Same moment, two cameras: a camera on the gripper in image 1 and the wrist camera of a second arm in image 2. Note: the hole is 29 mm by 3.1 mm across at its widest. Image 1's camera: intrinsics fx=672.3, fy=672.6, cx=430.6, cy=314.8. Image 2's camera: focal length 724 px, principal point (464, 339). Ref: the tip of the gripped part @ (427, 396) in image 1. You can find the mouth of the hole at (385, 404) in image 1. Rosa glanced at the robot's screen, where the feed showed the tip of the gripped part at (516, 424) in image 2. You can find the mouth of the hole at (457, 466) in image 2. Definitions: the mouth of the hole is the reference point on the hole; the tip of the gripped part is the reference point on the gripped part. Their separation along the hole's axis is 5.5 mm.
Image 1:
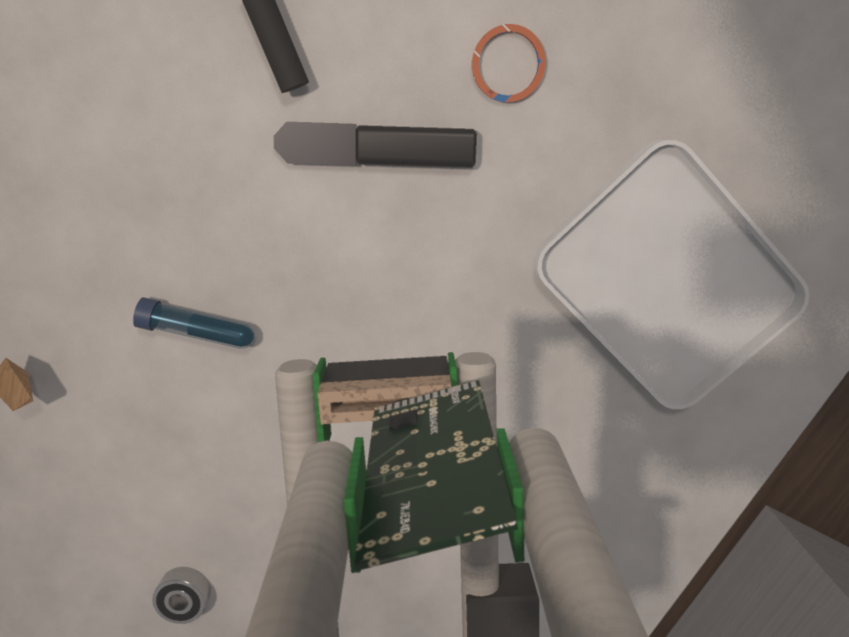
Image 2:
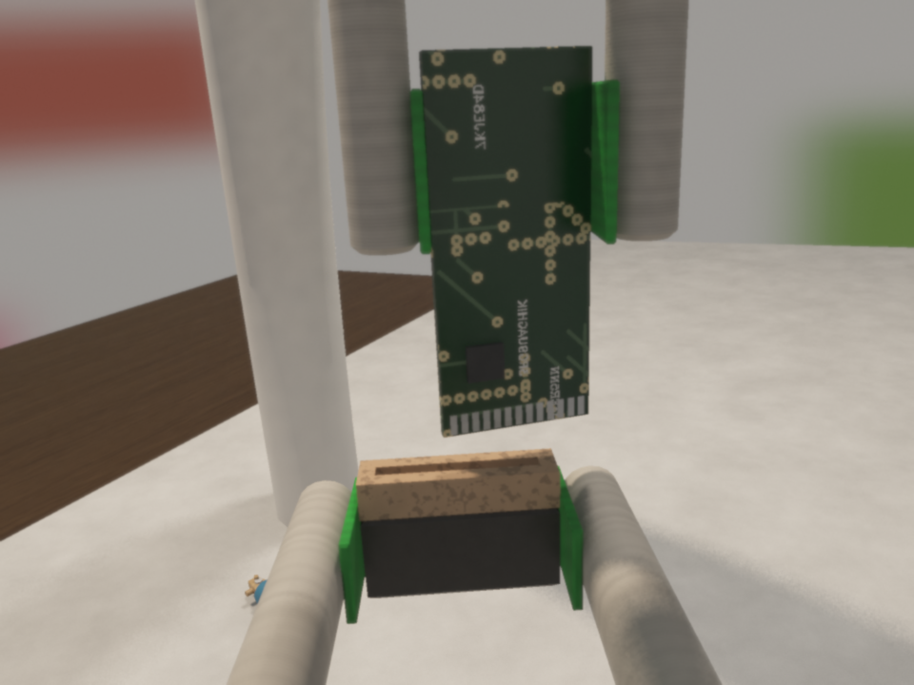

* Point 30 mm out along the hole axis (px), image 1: (380, 459)
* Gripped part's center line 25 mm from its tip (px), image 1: (430, 441)
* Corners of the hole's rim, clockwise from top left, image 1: (330, 402), (440, 395), (440, 406), (331, 413)
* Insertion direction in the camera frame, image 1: [-0.03, -0.27, 0.96]
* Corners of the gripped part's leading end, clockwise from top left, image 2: (441, 434), (585, 411), (588, 415), (443, 438)
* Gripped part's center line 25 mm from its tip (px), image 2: (513, 290)
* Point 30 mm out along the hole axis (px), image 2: (448, 302)
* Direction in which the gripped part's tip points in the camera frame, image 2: [0.04, 0.95, 0.31]
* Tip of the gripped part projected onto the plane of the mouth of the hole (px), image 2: (517, 452)
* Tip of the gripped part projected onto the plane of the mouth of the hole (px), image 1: (426, 388)

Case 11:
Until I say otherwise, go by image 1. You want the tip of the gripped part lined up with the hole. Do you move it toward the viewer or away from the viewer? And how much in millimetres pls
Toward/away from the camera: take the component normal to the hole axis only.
Away, 4.7 mm

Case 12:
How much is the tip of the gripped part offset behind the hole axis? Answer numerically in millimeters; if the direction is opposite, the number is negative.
-4.7

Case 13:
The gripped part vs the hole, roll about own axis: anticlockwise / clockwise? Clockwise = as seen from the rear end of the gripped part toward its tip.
Anticlockwise

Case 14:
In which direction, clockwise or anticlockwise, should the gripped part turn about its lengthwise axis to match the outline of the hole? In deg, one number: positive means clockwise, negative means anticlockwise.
+12

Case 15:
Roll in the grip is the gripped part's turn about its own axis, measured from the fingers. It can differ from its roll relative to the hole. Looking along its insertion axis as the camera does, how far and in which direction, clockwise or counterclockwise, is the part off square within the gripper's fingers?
It's 12° counterclockwise off square in the fingers.

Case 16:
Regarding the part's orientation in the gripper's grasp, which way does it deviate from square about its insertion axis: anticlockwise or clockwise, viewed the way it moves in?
Anticlockwise
